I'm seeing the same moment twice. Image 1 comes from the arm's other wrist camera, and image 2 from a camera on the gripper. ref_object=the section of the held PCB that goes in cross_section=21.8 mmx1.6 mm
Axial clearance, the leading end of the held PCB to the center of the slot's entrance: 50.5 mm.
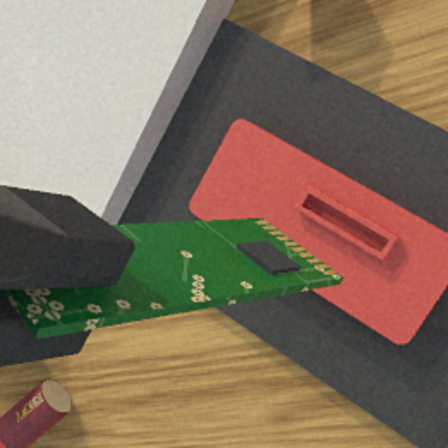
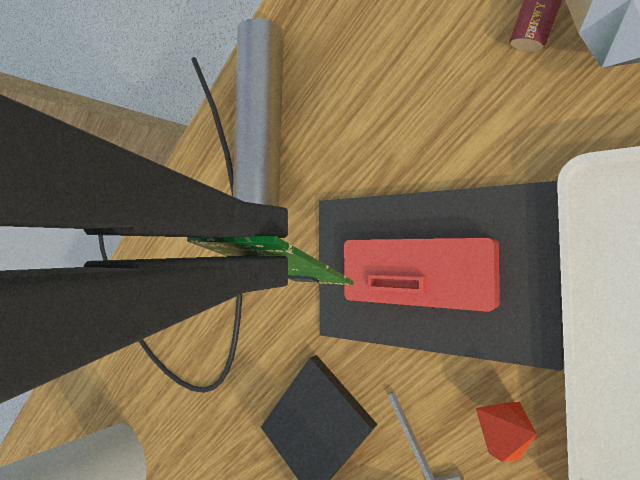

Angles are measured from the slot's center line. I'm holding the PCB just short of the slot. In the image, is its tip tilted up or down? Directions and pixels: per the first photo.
Up

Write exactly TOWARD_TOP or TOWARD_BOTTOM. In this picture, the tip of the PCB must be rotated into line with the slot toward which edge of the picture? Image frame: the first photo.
TOWARD_BOTTOM

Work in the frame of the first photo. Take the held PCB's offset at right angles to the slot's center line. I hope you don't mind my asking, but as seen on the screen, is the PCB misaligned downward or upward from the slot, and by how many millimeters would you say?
Downward, 6.1 mm

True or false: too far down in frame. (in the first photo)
True
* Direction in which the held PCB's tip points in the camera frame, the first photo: [0.71, -0.07, 0.70]
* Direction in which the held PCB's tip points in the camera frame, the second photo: [0.31, 0.23, 0.92]
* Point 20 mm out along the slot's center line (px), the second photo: (374, 287)

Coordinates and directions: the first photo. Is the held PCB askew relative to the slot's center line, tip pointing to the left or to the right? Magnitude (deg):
Right, 20°

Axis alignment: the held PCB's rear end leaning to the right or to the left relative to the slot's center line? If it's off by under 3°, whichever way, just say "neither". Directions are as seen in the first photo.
Left
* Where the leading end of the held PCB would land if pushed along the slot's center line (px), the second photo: (385, 273)
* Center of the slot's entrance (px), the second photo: (394, 283)
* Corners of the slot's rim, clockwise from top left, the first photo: (308, 192), (389, 239), (380, 253), (301, 205)
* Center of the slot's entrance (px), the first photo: (344, 222)
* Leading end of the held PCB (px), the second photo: (324, 281)

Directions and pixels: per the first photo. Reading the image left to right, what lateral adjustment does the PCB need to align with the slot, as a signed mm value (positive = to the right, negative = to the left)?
-1.6 mm

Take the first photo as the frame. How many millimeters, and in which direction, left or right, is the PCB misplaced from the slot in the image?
1.6 mm, right
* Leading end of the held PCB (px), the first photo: (300, 249)
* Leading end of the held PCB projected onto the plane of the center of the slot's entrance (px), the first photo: (350, 246)

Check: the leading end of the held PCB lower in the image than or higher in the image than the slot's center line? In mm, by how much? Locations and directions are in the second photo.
Higher, 5.2 mm

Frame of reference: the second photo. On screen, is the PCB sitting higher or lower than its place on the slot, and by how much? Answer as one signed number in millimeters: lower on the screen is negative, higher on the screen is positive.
+5.2 mm
